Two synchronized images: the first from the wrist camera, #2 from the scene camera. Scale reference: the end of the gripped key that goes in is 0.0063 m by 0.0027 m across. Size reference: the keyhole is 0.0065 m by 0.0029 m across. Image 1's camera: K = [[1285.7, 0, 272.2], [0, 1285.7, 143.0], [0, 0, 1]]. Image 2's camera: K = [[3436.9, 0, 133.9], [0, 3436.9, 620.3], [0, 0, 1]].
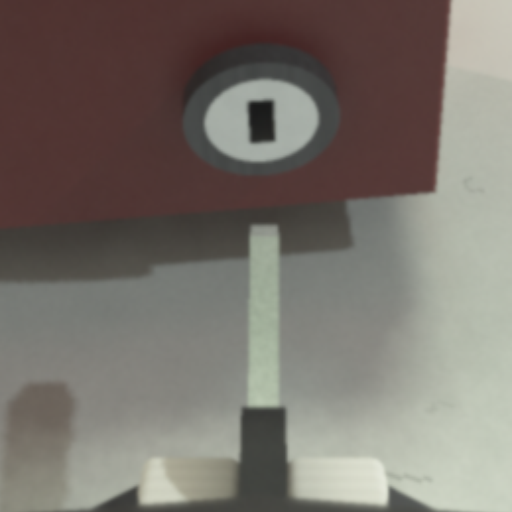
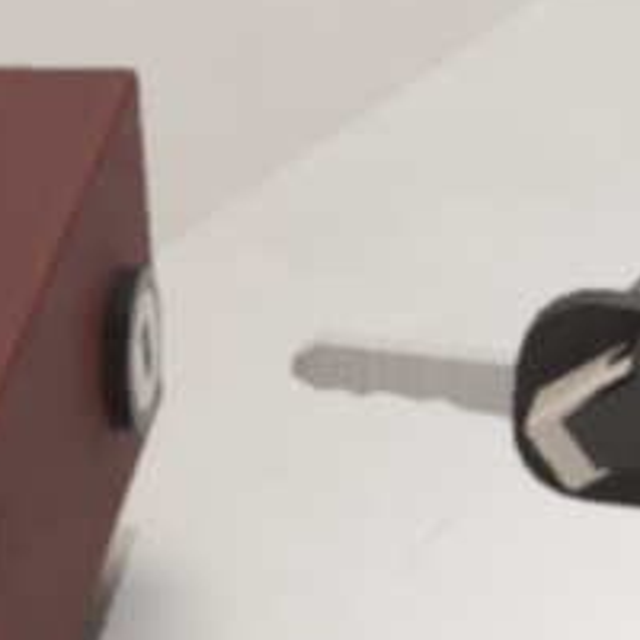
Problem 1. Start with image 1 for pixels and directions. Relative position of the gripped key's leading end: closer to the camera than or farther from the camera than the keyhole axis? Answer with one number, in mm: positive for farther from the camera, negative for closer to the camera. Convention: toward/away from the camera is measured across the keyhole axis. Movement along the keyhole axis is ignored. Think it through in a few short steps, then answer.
Image 1: leading end at (264, 231), keyhole at (261, 121)
Image 2: leading end at (293, 360), keyhole at (146, 349)
Let g be the gap along the axis, d the offset away from image 1's camera, and s the offset to the right in image 1
s ≈ -0.8 mm
In image 1 it looks 10.9 mm out along the axis: 0.7 g + 0.71 d = 10.9
In image 2 it looks 15.0 mm out along the axis: 0.98 g + 0.1 d + 0.16 s = 15.0
Solving: g = 15.4 mm, d = 0.1 mm
=> 0.1

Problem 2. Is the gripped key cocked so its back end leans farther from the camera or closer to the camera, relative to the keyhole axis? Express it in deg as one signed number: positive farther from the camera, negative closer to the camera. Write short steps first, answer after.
Leading end at (264, 231)
20 mm back along its center line: (263, 408)
If it were straight, that would be at (280, 401)
The difference has a component of 6.5 px farther from the camera
At about 6.24 px/mm, that's 6.5 / 6.24 = 1.0 mm
Its back end leans asin(1.0 / 20) = 3° that way, so its leading end points closer to the camera
=> 3

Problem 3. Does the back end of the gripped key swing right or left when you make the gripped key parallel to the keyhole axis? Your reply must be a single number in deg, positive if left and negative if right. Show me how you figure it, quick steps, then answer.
Leading end at (264, 231)
20 mm back along its center line: (263, 408)
If it were straight, that would be at (280, 401)
The difference has a component of 17.7 px left
At about 11.21 px/mm, that's 17.7 / 11.21 = 1.6 mm
Its back end leans asin(1.6 / 20) = 5° that way, so its leading end points right
=> -5

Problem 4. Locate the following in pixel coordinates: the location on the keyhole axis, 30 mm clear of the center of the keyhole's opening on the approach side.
(284, 349)

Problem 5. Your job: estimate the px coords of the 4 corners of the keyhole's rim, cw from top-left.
(246, 100), (274, 98), (276, 141), (249, 143)

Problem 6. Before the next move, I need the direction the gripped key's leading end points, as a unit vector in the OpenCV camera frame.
[0.00, -0.75, 0.66]

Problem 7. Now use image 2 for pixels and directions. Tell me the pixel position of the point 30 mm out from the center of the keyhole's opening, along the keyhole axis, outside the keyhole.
(437, 359)

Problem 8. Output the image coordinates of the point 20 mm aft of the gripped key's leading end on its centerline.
(488, 383)

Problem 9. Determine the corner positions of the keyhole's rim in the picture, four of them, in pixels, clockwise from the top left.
(146, 315), (150, 370), (145, 384), (141, 329)

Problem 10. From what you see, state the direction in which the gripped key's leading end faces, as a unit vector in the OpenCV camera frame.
[-0.97, -0.13, 0.22]

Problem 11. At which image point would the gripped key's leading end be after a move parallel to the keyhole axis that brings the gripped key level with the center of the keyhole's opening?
(144, 355)

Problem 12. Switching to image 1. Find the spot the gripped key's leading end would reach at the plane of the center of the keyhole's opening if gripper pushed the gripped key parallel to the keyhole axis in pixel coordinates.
(254, 123)

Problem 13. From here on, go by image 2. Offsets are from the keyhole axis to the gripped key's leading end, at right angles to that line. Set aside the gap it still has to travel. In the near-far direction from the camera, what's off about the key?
It's too near the camera.

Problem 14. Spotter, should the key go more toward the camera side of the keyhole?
No

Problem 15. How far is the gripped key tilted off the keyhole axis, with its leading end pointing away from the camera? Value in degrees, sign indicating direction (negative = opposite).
2
